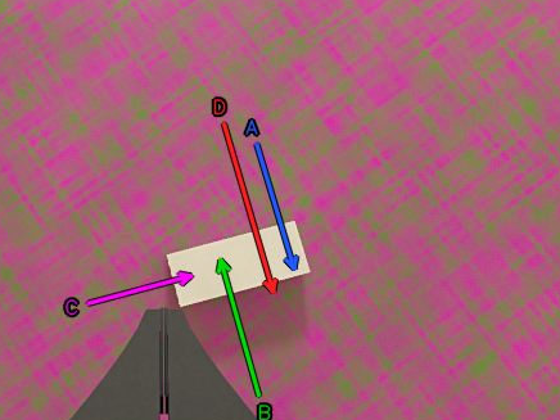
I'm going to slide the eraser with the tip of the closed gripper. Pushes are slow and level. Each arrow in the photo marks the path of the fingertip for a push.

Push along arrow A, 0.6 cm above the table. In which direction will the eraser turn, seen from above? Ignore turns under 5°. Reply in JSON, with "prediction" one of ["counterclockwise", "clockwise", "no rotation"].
{"prediction": "clockwise"}
